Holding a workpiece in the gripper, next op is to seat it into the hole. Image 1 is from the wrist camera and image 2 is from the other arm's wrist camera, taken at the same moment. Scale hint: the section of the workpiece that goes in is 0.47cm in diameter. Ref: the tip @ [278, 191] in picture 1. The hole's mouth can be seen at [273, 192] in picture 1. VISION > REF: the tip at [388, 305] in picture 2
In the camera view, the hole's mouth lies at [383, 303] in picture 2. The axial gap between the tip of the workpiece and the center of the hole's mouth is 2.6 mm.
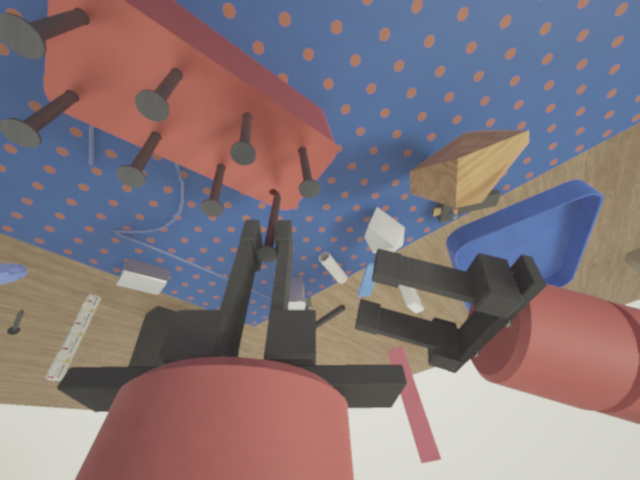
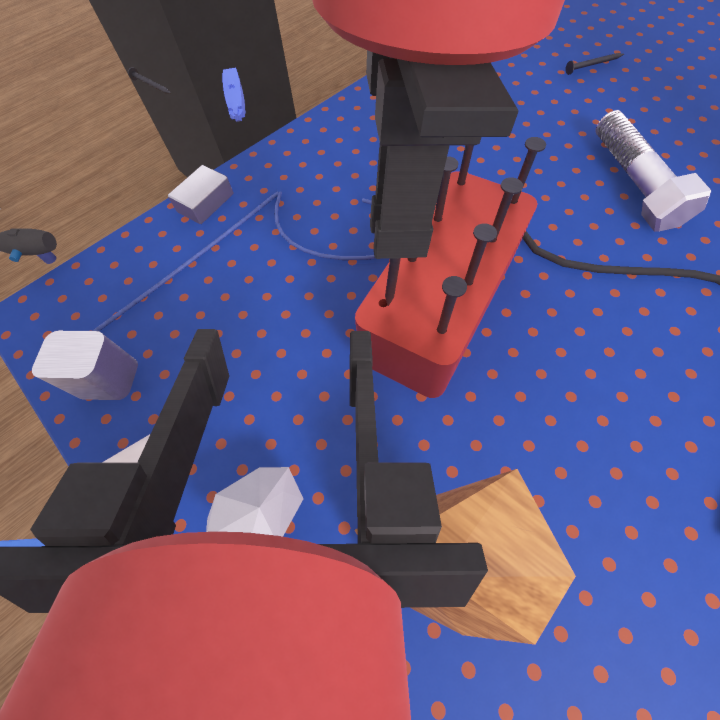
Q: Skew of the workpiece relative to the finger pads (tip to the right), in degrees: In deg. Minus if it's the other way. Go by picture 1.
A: 0
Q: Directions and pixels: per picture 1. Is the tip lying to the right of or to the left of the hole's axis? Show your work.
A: Tip at [278, 191], hole at [273, 192]
Gap along the axis ≈ 2.6 mm
Pushed straight in, it lands at [278, 189]
Its miss has a component of 5.3 px to the right
Scale that way ≈ 1.61 px/mm
Offset = 5.3 / 1.61 = 3.3 mm
Answer: right
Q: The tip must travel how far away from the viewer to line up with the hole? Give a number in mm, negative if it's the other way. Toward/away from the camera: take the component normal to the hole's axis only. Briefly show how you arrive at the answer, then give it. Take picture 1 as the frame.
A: Picture 1: tip at [278, 191], hole at [273, 192]
Picture 2: tip at [388, 305], hole at [383, 303]
Let g be the gap along the axis, d the offset away from picture 1's camera, and s the offset to the right in picture 1
s ≈ 3.3 mm
In picture 1 it looks -0.3 mm out along the axis: 0.59 g + 0.8 d - 0.01 s = -0.3
In picture 2 it looks 2.5 mm across the axis (right is positive): -1.0 d + 0.07 s = 2.5
Solving: g = 2.6 mm, d = -2.3 mm
Answer: 2.3
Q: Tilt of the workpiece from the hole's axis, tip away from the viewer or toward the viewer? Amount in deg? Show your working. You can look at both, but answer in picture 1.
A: Tip at [278, 191]
50 mm back along its center line: [268, 246]
If it were straight, that would be at [281, 252]
The difference has a component of 5.7 px toward the viewer
At about 1.36 px/mm, that's 5.7 / 1.36 = 4.2 mm
Its tail end leans asin(4.2 / 50) = 5° that way, so its tip points away from the viewer
Answer: 5 deg away
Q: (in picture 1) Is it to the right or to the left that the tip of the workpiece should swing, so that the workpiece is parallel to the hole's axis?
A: left
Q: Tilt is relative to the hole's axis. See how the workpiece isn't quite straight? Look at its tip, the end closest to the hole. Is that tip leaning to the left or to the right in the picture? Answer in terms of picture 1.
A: Right
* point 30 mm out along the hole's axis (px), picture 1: [273, 224]
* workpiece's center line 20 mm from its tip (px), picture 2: [392, 277]
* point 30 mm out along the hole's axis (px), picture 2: [384, 266]
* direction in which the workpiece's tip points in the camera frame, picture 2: [-0.04, 0.54, 0.84]
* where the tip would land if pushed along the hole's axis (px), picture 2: [388, 308]
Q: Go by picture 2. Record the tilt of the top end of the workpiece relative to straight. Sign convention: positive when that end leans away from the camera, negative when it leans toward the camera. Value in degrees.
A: 7°
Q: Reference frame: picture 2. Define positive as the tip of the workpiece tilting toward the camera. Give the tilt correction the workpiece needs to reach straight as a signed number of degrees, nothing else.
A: -7
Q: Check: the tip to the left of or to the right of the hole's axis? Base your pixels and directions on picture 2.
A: right
